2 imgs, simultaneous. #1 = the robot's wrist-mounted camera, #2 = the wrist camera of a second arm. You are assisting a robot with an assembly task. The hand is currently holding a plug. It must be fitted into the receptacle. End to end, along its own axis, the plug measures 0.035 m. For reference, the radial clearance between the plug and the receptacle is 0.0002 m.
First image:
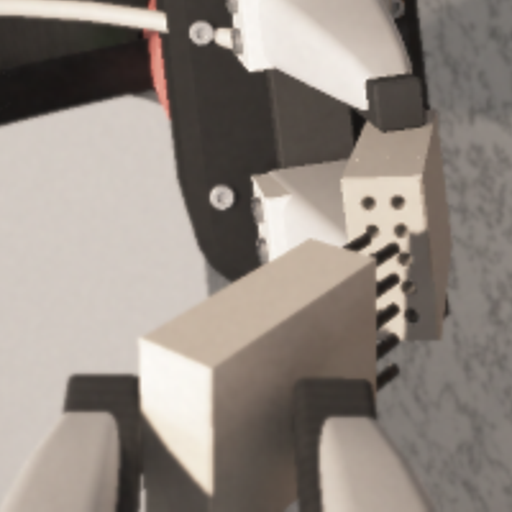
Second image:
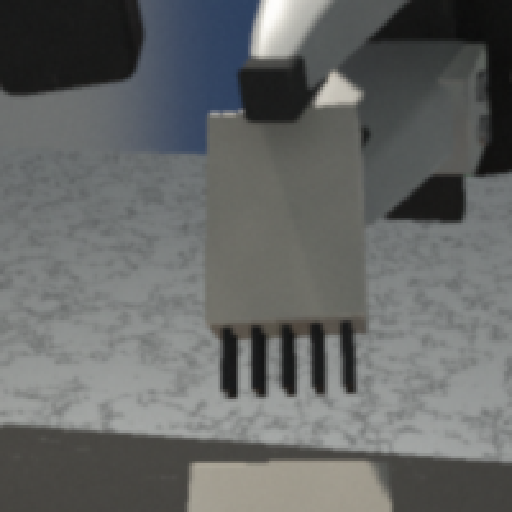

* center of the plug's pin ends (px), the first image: (380, 303)
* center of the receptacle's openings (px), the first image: (390, 260)
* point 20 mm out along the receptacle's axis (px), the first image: (372, 332)
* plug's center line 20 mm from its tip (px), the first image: (274, 381)
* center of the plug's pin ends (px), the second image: (289, 392)
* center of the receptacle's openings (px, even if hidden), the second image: (289, 486)
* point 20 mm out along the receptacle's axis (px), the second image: (287, 342)
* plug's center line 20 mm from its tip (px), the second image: (286, 230)
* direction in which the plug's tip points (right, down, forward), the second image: [0.01, 0.93, -0.37]
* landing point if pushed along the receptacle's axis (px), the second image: (290, 486)
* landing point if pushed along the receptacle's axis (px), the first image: (391, 260)
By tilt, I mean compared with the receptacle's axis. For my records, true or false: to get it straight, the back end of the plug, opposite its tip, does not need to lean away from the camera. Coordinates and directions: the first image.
True
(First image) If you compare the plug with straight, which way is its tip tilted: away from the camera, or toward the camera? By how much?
Toward the camera, 9 degrees
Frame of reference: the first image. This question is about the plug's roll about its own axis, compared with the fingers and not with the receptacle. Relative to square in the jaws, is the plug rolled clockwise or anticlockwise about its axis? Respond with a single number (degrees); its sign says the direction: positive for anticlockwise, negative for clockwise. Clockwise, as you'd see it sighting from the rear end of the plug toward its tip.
1
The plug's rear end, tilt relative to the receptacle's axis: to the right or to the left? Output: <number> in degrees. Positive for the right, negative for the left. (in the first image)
-23
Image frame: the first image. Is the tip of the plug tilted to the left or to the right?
The tip is tilted to the right.
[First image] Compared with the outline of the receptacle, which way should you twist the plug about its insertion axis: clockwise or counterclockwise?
Twist it counterclockwise.
